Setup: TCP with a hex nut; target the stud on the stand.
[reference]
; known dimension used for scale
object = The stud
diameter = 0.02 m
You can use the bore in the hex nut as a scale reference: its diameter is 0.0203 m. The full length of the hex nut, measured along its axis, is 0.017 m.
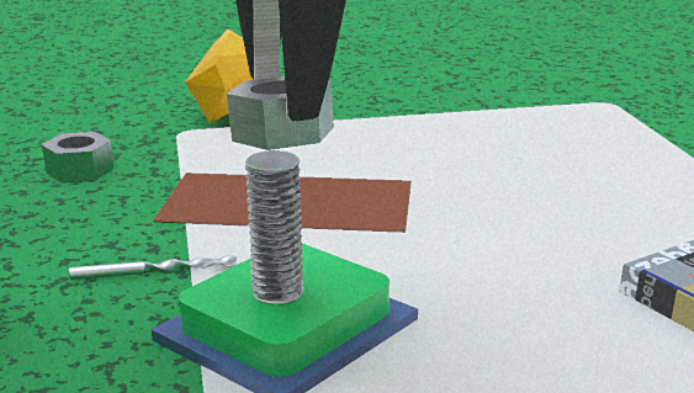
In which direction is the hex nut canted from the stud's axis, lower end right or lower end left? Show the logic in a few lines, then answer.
Lower end at (283, 135)
10 mm back along its center line: (281, 107)
If it were straight, that would be at (282, 107)
The difference has a component of 1.4 px left
At about 2.88 px/mm, that's 1.4 / 2.88 = 0.5 mm
Its top leans asin(0.5 / 10) = 3° that way, so its lower end points right
So: Right
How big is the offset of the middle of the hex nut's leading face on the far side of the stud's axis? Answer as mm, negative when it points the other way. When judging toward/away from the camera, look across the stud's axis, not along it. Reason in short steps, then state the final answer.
Lower end at (283, 135), stud at (272, 159)
Gap along the axis ≈ 8.3 mm
Pushed straight on, it lands at (284, 157)
Its miss has a component of 1.6 px farther from the camera
Scale that way ≈ 1.0 px/mm
Offset = 1.6 / 1.0 = 1.6 mm
So: 1.6
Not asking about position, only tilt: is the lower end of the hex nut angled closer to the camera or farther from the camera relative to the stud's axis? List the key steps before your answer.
Lower end at (283, 135)
10 mm back along its center line: (281, 107)
If it were straight, that would be at (282, 107)
The difference has a component of 0.6 px farther from the camera
At about 0.89 px/mm, that's 0.6 / 0.89 = 0.7 mm
Its top leans asin(0.7 / 10) = 4° that way, so its lower end points closer to the camera
So: Closer
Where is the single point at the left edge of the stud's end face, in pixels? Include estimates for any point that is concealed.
(246, 160)
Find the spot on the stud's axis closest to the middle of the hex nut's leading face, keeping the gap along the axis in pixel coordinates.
(271, 136)
